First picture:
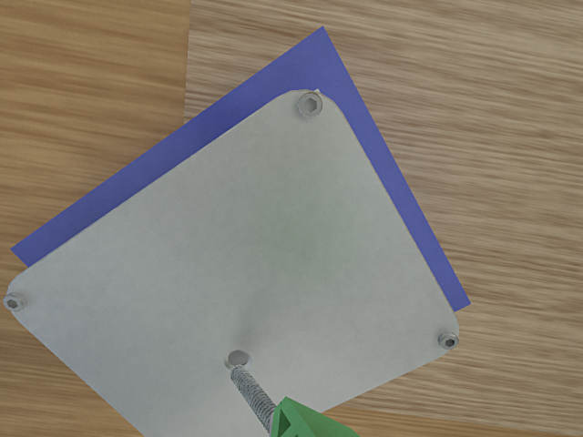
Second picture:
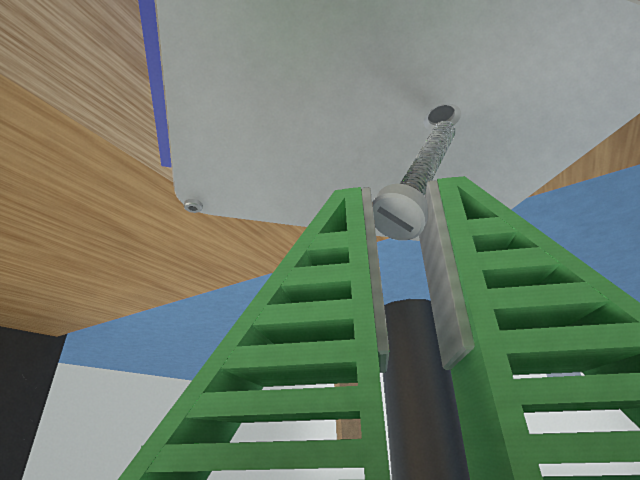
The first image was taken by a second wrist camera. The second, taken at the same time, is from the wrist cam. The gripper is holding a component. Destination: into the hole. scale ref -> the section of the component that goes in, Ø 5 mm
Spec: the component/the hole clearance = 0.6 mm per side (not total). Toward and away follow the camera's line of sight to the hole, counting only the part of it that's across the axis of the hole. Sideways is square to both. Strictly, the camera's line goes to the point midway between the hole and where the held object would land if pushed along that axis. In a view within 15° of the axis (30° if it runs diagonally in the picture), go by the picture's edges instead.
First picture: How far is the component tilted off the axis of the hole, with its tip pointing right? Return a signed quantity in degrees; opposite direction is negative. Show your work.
Tip at (237, 372)
10 mm back along its center line: (252, 391)
If it were straight, that would be at (231, 402)
The difference has a component of 18.2 px right
At about 3.81 px/mm, that's 18.2 / 3.81 = 4.8 mm
Its back end leans asin(4.8 / 10) = 29° that way, so its tip points left
Answer: -29
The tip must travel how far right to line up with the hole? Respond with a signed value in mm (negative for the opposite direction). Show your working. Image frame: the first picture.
Tip at (237, 372), hole at (237, 360)
Gap along the axis ≈ 4.5 mm
Pushed straight in, it lands at (239, 361)
Its miss has a component of 2.1 px right
Scale that way ≈ 3.31 px/mm
Offset = 2.1 / 3.31 = 0.6 mm
Answer: -0.6
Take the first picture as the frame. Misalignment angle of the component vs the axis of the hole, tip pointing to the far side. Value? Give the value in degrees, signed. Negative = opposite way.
18
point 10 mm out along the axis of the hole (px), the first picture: (232, 388)
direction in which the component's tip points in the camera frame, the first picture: [-0.52, -0.12, 0.84]
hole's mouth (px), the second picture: (442, 118)
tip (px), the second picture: (444, 130)
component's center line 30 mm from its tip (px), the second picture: (405, 200)
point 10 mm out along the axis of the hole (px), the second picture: (450, 150)
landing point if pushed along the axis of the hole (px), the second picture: (441, 116)
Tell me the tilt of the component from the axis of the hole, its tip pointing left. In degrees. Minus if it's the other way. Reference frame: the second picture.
-17
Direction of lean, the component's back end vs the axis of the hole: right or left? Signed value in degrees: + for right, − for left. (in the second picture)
-17
